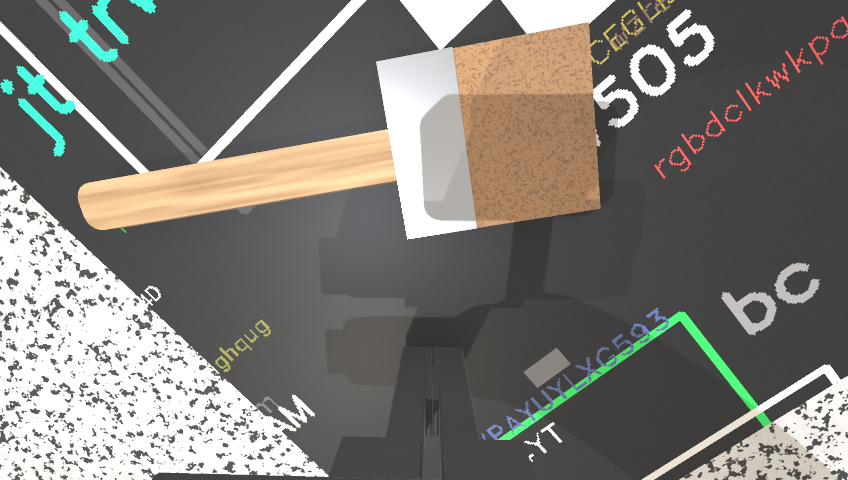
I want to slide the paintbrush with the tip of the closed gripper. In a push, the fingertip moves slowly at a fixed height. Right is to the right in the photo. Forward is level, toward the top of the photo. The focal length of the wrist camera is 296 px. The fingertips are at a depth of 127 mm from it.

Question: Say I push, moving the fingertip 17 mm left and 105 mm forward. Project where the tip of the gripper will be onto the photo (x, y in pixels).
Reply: (387, 103)

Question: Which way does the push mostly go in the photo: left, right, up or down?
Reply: up

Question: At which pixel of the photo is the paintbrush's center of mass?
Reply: (396, 156)

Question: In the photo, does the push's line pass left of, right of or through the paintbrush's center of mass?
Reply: Through it

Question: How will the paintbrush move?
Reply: It slides along with almost no turn.

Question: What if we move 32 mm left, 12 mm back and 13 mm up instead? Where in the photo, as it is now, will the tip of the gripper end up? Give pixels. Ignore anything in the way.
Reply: (351, 407)
